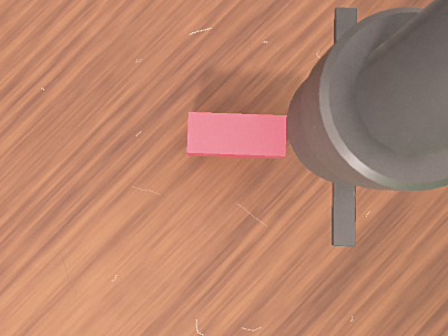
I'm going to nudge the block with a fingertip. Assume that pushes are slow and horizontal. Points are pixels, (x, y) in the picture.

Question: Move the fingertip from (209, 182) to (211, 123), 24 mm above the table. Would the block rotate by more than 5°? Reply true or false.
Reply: true
